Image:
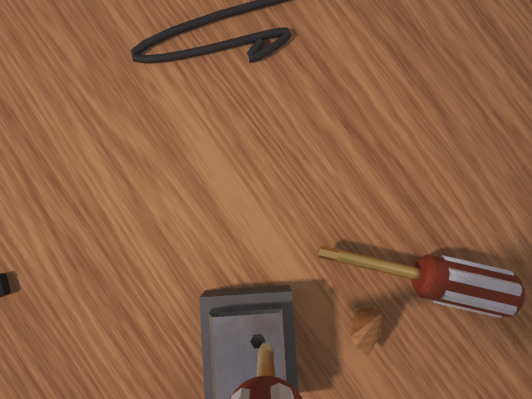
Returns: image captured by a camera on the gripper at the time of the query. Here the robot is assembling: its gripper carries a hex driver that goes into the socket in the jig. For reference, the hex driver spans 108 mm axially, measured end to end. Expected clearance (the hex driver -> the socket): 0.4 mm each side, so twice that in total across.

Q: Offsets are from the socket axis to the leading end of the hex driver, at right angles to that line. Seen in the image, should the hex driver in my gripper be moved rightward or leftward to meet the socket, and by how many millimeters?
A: Leftward, 3.8 mm
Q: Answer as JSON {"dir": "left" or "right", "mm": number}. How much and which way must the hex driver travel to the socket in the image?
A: {"dir": "left", "mm": 3.8}
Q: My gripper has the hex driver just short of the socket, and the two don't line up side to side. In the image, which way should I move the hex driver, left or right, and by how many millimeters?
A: Left, 3.8 mm
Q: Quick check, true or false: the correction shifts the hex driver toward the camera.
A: False
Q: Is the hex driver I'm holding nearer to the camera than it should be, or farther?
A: It's nearer than it should be.
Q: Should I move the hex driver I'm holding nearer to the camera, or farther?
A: I should move it farther.
